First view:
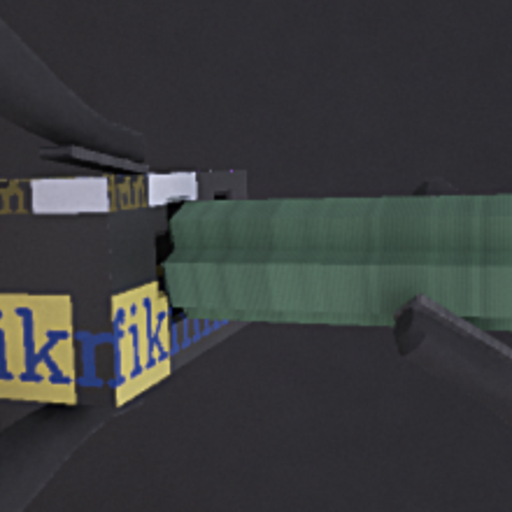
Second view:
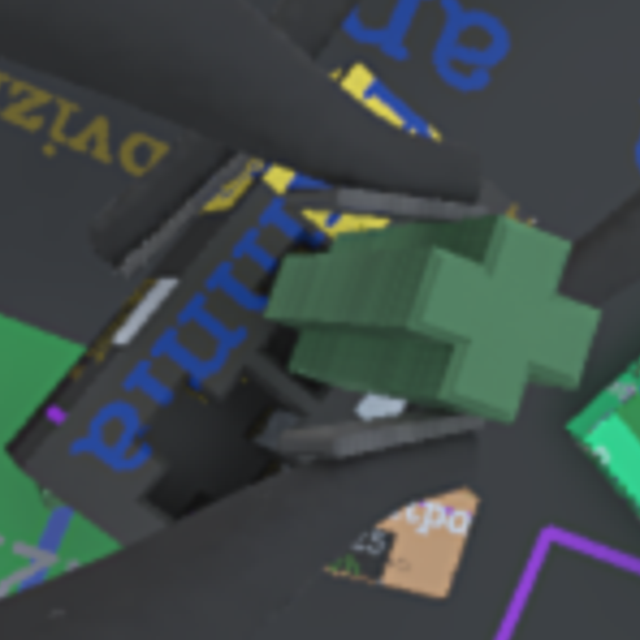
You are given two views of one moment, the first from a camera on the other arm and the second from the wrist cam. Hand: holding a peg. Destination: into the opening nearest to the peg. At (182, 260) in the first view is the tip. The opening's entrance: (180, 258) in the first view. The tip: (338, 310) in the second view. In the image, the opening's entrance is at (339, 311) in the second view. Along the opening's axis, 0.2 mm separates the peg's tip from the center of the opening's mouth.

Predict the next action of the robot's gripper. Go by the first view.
Roll the peg 19 degrees clockwise, as seen from its tail end. Then push it straight in.
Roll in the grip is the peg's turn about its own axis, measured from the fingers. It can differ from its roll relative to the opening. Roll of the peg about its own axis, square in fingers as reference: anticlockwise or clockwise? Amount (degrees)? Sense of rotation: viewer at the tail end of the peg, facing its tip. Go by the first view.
clockwise, 19 degrees
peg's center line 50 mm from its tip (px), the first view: (460, 262)
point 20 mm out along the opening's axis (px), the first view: (283, 259)
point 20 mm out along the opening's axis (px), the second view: (383, 315)
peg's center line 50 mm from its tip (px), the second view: (468, 317)
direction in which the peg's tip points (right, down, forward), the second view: [-0.38, 0.03, 0.92]
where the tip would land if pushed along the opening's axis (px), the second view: (338, 310)
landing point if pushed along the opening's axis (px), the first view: (181, 259)
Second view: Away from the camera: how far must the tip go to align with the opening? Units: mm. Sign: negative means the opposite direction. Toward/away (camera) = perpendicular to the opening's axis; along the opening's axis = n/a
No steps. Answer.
0.2
